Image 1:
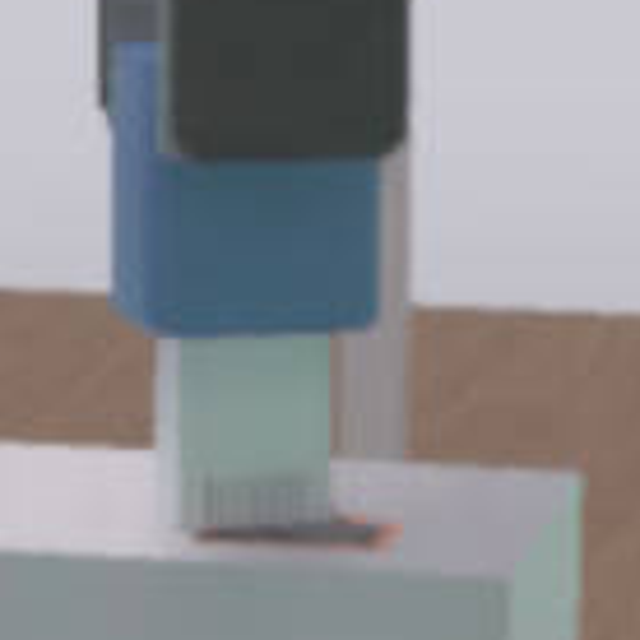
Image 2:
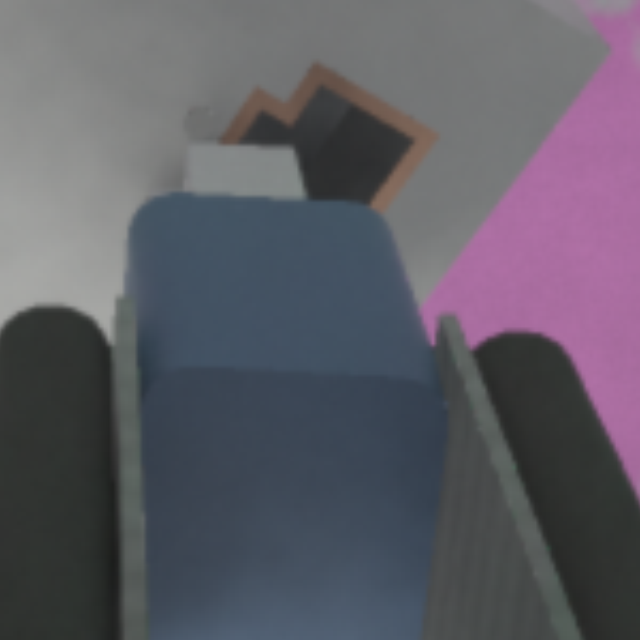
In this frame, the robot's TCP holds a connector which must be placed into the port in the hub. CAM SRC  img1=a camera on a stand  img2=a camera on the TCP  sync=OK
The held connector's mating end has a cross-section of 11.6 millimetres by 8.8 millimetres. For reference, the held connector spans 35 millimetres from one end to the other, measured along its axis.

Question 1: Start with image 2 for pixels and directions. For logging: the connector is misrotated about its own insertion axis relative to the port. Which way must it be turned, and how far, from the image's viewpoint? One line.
clockwise 28 degrees
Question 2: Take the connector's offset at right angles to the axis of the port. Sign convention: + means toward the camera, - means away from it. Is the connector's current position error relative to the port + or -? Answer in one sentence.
The error is -.
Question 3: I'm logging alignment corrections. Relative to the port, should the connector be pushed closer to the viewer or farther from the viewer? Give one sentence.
It should be pushed closer to the viewer.
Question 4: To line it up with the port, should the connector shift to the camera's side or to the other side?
the camera's side
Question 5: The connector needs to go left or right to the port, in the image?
Right
